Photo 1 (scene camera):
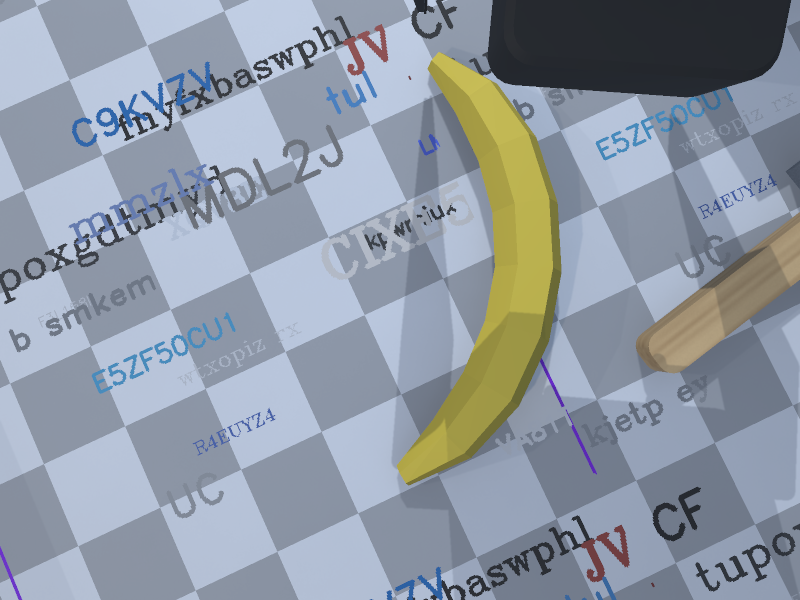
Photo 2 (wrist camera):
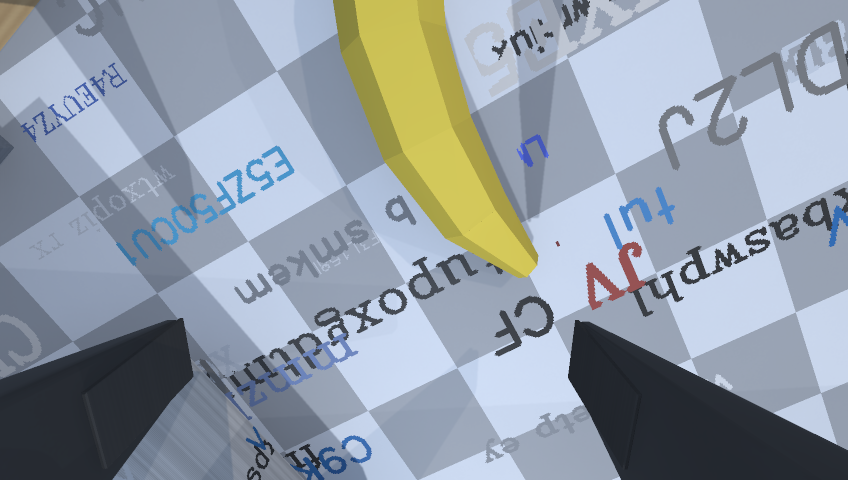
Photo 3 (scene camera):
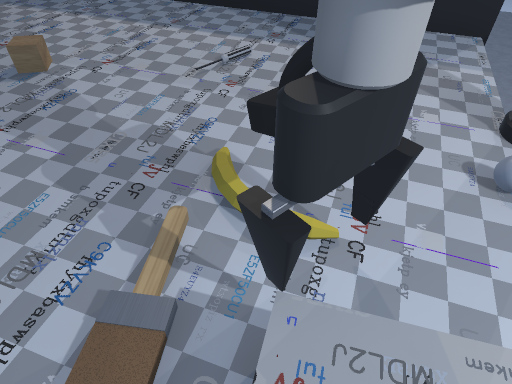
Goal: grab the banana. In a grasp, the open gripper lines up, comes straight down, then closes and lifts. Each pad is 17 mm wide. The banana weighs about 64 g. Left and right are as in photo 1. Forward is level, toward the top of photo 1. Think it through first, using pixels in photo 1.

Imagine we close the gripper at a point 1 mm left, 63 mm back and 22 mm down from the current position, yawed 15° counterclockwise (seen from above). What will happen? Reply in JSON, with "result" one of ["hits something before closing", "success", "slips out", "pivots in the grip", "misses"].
Open fingertips: (424, 204) and (655, 160)
Their height above the table: 8 mm
Way in: clear.
The fingers overlap it by 15 mm from their tips.
Width at the pads: 25 mm
Once gripped, the pads press on it head-on.
Weight: about 64 g
Center of mass: (501, 267), 34 mm horizontally from the middle of where it's gripped
The pads can hold that.
Answer: {"result": "success"}
